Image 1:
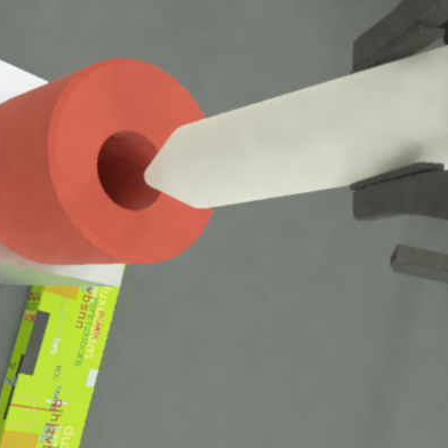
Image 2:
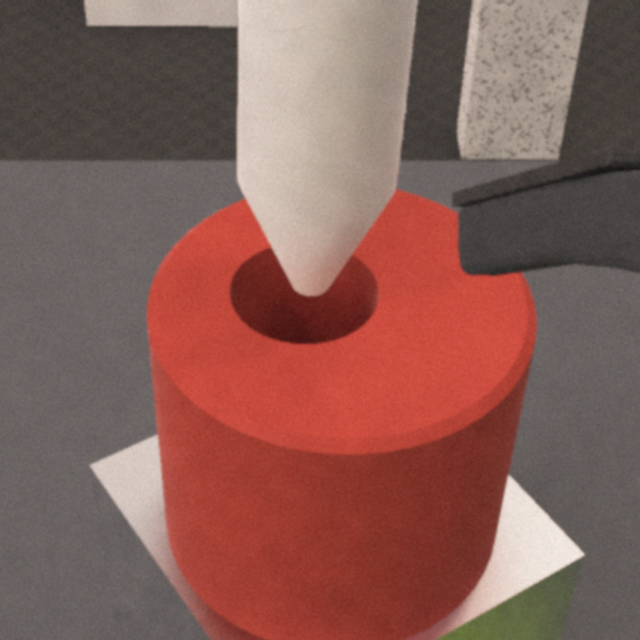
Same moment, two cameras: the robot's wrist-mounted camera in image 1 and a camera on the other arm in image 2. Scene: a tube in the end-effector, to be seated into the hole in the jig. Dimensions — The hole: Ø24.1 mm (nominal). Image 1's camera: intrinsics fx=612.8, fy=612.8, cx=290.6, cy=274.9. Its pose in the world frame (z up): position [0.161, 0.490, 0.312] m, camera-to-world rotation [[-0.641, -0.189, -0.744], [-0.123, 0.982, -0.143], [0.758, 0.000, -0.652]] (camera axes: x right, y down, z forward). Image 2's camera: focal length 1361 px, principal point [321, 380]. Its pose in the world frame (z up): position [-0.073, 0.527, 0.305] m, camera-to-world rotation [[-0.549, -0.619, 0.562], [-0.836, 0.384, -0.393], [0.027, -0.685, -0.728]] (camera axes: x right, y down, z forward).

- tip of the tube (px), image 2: [310, 283]
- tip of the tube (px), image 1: [152, 177]
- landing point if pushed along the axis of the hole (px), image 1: [141, 178]
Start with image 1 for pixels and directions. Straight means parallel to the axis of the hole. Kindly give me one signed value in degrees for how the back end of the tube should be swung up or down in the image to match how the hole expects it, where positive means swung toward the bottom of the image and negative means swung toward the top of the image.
+2°
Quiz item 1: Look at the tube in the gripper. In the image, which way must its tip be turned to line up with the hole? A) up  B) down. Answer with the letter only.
A
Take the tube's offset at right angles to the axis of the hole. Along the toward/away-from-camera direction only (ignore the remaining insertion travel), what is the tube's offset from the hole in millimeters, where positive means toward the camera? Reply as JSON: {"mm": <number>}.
{"mm": -2.8}
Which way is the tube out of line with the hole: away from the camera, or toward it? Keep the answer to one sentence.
It is out of line away from the camera.
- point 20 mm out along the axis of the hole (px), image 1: [174, 162]
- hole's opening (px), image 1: [132, 170]
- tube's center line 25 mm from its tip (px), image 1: [208, 164]
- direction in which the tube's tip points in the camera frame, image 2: [-0.05, 0.70, 0.71]
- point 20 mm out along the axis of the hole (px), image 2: [306, 193]
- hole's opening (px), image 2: [304, 291]
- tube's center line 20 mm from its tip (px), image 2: [316, 180]
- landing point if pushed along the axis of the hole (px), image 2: [309, 308]
